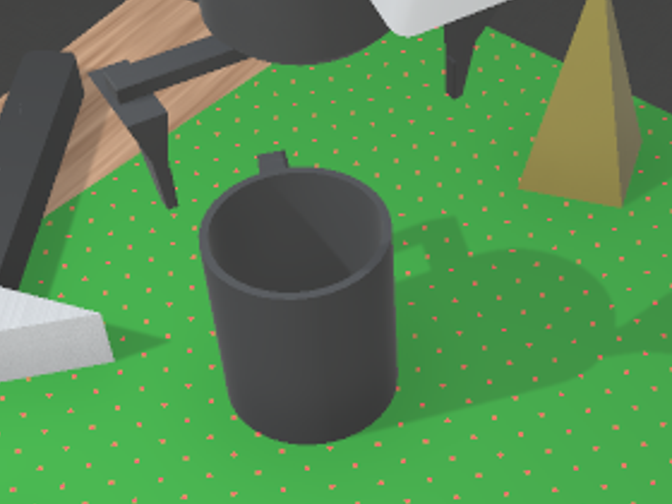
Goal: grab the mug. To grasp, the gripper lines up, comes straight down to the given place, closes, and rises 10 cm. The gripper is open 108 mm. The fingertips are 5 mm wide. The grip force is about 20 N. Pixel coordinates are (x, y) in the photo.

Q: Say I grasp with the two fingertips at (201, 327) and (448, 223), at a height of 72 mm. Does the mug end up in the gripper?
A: Yes
